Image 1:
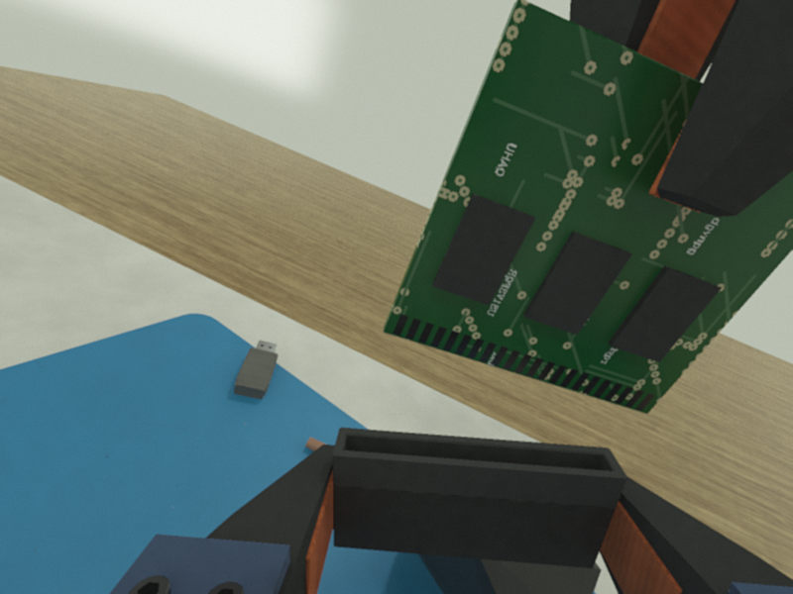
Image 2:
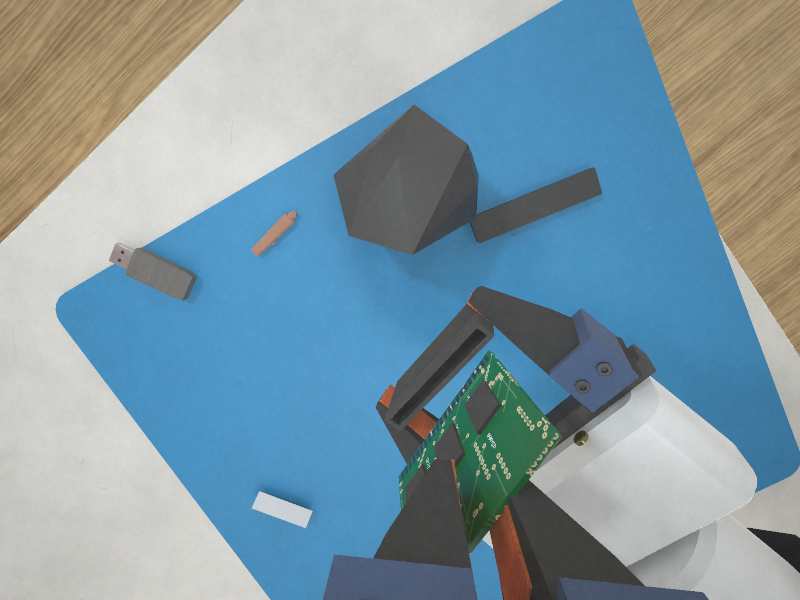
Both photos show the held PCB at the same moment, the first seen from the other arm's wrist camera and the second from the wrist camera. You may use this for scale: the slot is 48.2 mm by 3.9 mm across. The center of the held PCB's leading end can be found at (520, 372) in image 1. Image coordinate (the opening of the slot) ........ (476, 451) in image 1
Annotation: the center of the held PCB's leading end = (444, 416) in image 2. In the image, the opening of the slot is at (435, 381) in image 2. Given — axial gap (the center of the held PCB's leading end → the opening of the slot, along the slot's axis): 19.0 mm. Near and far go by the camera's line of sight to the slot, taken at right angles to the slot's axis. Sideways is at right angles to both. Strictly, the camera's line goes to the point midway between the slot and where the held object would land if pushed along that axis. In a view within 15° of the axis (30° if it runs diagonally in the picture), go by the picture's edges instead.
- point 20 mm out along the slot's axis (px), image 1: (492, 357)
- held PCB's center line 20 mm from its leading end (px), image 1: (591, 262)
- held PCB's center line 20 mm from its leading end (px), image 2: (457, 458)
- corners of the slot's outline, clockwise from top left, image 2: (477, 328), (487, 336), (399, 426), (390, 420)
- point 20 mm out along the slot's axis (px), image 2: (428, 421)
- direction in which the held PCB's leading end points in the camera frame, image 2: [-0.05, -0.21, 0.98]
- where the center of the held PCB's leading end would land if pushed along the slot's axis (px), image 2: (448, 378)
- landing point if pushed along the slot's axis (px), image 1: (501, 464)

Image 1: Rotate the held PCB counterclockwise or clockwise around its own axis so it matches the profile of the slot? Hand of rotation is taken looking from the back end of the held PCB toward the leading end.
clockwise

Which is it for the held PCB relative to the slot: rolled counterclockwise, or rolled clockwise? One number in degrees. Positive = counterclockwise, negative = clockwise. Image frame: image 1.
3

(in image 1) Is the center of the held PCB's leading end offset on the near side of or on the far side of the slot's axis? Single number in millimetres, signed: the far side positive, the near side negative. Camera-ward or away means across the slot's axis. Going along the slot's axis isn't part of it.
-1

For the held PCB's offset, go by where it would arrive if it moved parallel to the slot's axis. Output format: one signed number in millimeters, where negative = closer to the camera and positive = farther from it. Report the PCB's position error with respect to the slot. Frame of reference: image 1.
-1

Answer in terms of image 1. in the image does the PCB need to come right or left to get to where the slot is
left

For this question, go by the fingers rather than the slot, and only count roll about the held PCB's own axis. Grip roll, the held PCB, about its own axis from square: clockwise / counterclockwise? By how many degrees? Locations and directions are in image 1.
clockwise, 29°

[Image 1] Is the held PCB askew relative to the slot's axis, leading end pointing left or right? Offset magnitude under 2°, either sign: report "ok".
left
